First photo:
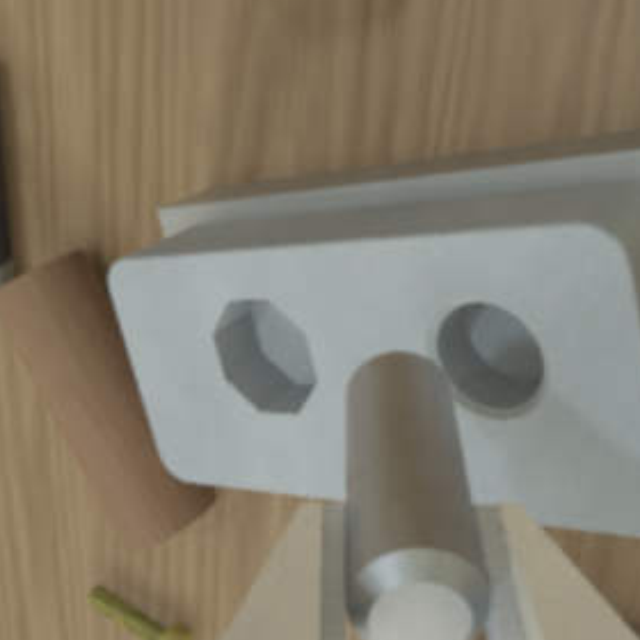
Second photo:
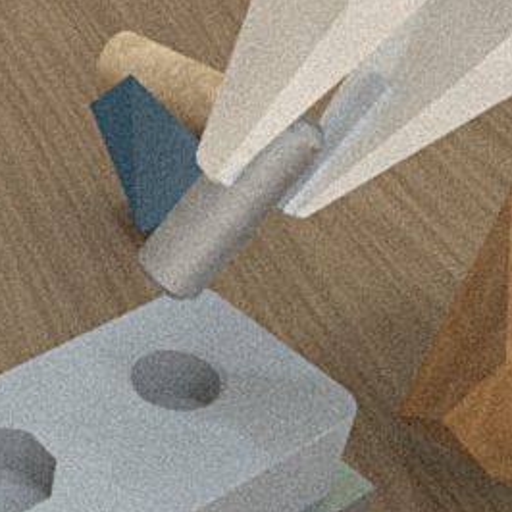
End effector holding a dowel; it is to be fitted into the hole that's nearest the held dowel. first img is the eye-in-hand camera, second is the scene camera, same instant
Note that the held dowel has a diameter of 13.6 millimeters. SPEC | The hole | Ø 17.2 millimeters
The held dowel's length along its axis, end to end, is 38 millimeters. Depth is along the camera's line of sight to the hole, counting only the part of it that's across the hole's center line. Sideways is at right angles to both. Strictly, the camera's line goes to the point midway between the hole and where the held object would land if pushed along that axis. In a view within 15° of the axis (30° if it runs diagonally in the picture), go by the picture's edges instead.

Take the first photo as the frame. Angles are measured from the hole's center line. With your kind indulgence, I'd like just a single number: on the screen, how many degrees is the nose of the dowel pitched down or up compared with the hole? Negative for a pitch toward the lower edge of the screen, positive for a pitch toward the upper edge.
+27°
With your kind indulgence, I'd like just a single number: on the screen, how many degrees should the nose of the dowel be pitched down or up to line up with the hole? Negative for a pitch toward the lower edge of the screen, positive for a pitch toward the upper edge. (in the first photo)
-27°
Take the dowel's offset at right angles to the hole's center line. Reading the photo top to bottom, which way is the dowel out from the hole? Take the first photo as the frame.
Toward the top
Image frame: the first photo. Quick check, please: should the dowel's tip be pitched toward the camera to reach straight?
Yes
